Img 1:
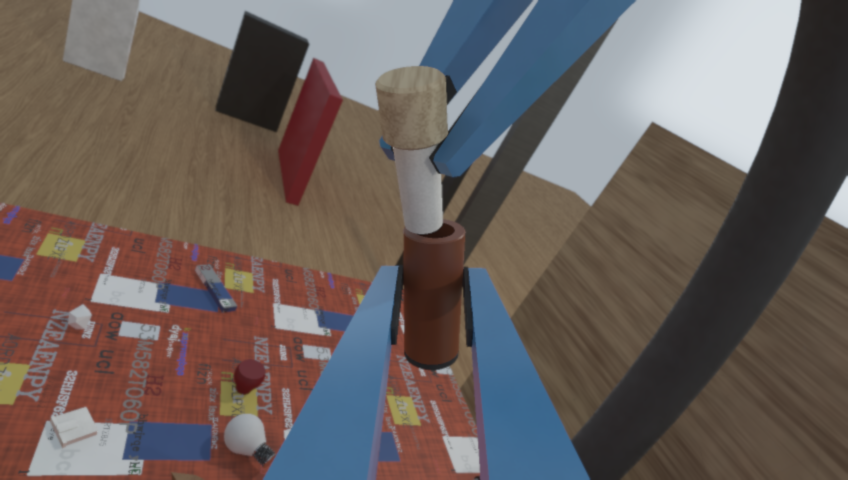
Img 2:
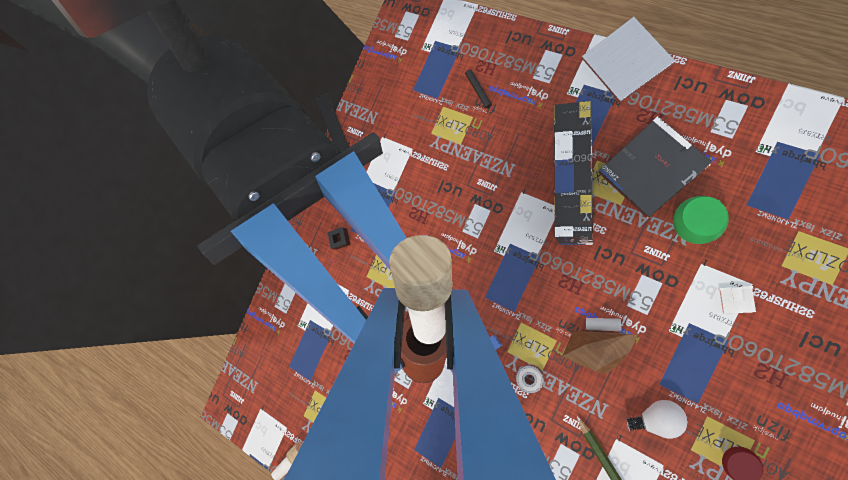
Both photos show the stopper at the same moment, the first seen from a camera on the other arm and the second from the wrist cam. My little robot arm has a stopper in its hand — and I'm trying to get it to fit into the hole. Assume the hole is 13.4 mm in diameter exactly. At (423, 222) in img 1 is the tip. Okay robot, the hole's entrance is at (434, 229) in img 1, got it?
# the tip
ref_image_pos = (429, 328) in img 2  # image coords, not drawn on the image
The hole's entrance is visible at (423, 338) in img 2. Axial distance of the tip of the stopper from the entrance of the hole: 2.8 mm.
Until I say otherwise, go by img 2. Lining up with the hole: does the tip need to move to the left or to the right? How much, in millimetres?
2.2 mm left
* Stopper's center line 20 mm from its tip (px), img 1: (418, 167)
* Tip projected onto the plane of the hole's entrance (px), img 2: (429, 330)
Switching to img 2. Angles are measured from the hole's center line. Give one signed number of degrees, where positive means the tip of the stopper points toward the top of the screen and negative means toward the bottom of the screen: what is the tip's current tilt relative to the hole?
-13
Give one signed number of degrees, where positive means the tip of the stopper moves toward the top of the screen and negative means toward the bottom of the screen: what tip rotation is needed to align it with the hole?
13
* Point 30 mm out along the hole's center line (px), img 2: (424, 317)
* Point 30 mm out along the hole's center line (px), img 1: (436, 137)
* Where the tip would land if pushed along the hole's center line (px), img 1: (423, 230)
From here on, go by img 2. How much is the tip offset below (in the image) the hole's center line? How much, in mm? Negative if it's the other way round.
-2.9
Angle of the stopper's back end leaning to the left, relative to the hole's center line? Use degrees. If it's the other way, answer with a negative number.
+4
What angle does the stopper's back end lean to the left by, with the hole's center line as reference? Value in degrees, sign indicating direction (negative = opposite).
+4
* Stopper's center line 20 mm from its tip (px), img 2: (426, 302)
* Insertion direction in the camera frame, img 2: [-0.01, 0.40, 0.91]
